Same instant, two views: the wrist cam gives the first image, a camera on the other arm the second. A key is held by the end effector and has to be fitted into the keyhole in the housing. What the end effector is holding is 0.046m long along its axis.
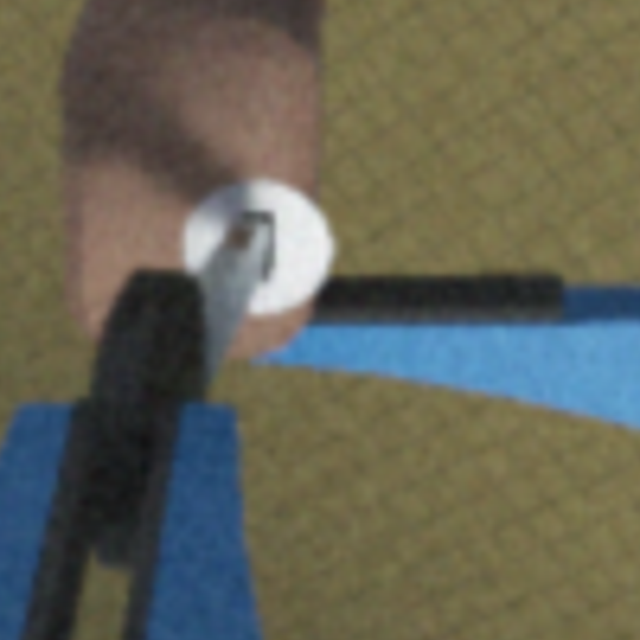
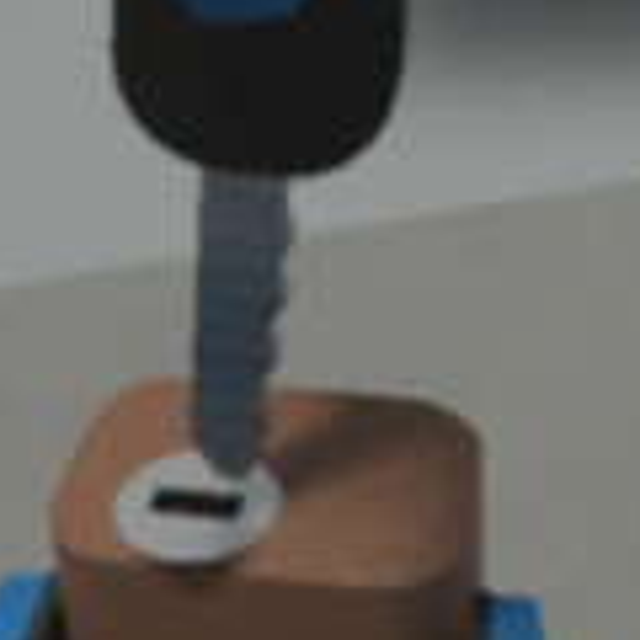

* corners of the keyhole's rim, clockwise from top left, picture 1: [240, 210], [274, 211], [273, 284], [239, 283]
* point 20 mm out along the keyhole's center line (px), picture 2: [175, 297]
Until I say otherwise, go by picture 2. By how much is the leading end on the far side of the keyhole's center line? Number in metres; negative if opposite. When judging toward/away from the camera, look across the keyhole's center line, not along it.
-0.001
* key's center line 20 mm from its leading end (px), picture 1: [200, 326]
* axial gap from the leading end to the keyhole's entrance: 0.004 m
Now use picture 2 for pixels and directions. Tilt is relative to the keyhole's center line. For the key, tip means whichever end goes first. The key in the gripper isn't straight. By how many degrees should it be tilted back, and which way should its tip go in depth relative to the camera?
6.8°, tip away from the camera
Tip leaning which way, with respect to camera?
Toward the camera.
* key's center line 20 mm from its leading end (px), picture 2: [248, 238]
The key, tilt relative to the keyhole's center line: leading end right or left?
left
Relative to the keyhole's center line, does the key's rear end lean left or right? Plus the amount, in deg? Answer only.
6.8° right
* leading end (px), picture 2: [236, 469]
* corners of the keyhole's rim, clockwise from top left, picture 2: [157, 486], [247, 495], [238, 521], [146, 512]
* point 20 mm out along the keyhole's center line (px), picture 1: [243, 359]
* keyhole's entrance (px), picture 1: [256, 247]
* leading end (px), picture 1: [252, 232]
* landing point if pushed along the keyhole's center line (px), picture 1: [254, 213]
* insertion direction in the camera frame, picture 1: [0.03, -0.33, 0.94]
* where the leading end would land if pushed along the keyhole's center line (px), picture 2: [239, 506]
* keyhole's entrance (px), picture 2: [197, 504]
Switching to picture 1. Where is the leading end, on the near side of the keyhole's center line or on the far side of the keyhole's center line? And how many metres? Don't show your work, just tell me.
0.003 m to the near side
